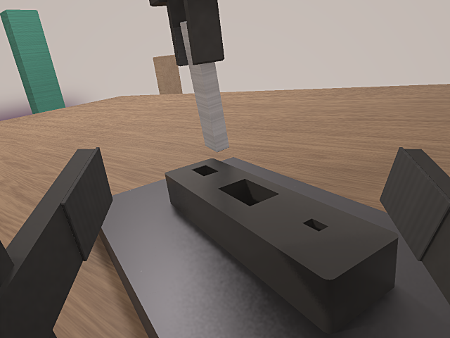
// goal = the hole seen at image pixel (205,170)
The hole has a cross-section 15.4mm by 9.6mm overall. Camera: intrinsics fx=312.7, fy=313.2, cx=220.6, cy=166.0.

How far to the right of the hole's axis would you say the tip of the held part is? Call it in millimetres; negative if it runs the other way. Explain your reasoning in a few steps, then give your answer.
Tip at (217, 147), hole at (205, 170)
Gap along the axis ≈ 4.8 mm
Pushed straight in, it lands at (218, 153)
Its miss has a component of 15.2 px to the right
Scale that way ≈ 1.63 px/mm
Offset = 15.2 / 1.63 = 9.3 mm
Answer: 9.3

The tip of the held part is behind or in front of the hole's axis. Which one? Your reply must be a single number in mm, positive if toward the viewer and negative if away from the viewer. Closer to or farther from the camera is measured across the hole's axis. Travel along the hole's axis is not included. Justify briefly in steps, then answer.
Tip at (217, 147), hole at (205, 170)
Gap along the axis ≈ 4.8 mm
Pushed straight in, it lands at (218, 153)
Its miss has a component of 14.2 px away from the viewer
Scale that way ≈ 0.51 px/mm
Offset = 14.2 / 0.51 = 27.8 mm
Answer: -27.8

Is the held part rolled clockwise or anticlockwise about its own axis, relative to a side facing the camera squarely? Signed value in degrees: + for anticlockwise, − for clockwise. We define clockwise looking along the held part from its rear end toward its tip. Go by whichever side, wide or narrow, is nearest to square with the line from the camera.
27

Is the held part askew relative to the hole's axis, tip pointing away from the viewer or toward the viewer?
Away

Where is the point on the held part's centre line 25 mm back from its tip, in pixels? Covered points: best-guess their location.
(210, 110)

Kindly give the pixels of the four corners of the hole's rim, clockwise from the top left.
(191, 169), (205, 165), (219, 171), (204, 176)

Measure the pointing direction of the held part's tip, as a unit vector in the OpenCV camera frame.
[0.16, 0.87, 0.46]

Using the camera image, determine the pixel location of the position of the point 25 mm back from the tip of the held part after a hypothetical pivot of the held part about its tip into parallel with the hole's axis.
(211, 108)
